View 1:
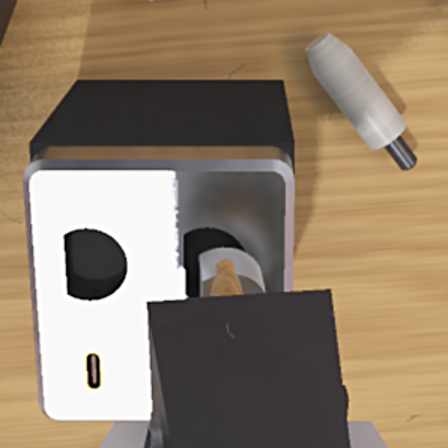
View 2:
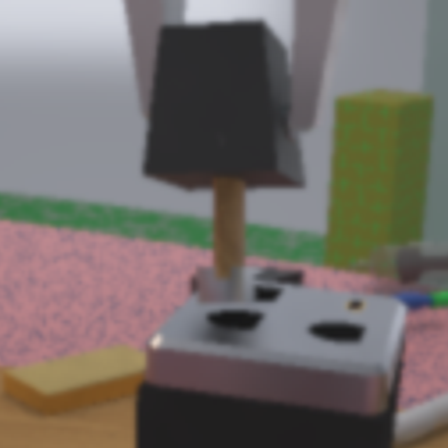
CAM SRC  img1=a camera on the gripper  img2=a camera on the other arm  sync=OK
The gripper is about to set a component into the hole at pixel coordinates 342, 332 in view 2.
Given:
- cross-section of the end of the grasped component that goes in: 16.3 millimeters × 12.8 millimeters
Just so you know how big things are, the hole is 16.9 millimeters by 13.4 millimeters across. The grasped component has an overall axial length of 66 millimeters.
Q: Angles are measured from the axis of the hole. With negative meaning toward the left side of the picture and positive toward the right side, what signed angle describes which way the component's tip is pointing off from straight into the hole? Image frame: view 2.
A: +4°
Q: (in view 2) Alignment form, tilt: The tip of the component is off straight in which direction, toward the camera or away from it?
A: The tip is off straight by 15° toward the camera.
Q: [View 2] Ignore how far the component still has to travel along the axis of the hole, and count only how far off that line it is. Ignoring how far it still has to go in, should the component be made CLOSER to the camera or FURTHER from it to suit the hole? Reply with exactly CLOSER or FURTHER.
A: CLOSER
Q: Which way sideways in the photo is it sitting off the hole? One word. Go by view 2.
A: left
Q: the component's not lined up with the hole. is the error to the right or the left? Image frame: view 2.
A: to the left
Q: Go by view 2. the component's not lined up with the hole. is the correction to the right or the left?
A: to the right
